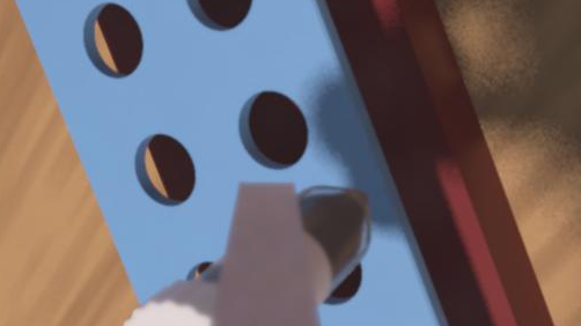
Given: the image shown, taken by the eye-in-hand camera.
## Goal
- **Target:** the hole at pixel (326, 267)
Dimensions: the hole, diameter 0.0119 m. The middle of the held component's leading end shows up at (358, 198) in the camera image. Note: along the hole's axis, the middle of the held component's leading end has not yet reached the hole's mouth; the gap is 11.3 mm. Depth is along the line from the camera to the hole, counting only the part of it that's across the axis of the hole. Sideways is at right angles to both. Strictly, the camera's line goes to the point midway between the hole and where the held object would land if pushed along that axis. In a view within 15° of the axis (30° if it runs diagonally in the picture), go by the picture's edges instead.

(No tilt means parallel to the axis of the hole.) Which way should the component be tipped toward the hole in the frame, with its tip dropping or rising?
dropping

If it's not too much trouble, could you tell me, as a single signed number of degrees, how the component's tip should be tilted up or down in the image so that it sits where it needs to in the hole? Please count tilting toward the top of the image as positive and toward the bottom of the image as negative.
-6°

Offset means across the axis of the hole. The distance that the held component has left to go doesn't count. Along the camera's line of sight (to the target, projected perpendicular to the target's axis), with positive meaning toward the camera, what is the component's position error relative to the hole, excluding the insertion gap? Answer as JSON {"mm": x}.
{"mm": 18.2}

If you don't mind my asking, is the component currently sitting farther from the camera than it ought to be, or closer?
closer

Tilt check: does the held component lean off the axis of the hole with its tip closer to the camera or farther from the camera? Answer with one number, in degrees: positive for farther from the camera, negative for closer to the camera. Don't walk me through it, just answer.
+1

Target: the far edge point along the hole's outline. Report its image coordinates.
(299, 285)

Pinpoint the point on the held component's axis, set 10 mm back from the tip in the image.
(328, 227)

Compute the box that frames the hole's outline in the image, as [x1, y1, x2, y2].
[291, 229, 362, 305]

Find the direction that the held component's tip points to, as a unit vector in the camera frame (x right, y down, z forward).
[0.46, -0.37, 0.81]

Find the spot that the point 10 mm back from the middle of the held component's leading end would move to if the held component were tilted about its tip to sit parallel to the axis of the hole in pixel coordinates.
(323, 221)

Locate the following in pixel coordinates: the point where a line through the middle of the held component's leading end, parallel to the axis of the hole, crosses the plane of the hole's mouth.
(394, 176)

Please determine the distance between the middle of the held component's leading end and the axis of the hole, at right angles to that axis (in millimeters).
19.0
